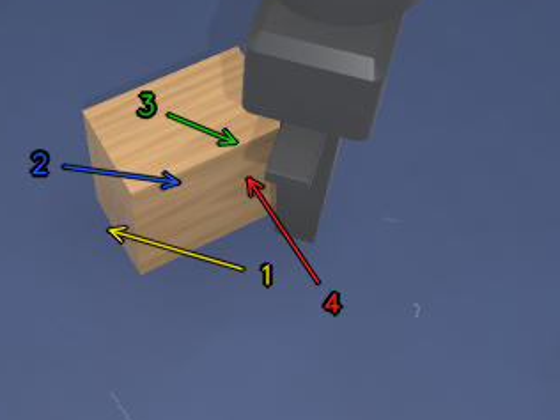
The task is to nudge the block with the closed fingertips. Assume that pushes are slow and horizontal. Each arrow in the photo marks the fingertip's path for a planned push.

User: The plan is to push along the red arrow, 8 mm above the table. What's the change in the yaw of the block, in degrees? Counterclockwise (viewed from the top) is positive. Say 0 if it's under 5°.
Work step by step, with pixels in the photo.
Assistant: The push goes from (318, 282) to (248, 179).
In the photo, it goes mostly up.
The center of mass is at (187, 162). Projected to the push's height, it's at (188, 192).
The push's line passes right of the center of mass.
Pushing up, right of the center of mass, turns it counterclockwise.
Answer: 31
